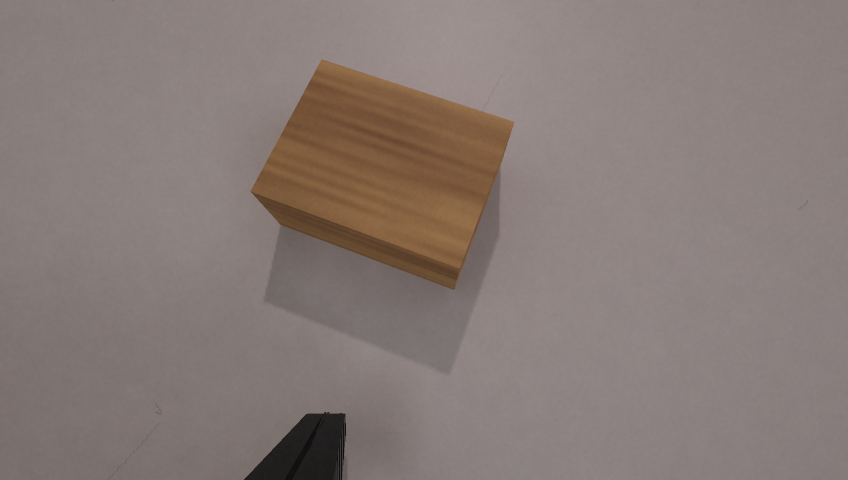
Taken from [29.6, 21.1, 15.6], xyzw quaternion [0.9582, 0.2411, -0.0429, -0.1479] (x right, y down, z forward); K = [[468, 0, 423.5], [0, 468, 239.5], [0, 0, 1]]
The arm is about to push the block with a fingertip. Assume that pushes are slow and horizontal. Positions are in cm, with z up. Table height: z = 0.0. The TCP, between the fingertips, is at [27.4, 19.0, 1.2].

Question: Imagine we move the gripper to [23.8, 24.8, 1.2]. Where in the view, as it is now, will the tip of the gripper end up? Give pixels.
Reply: [327, 199]

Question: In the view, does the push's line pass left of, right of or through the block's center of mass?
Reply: Left of it

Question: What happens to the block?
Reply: It slides, and turns clockwise by about 20° (seen from above).
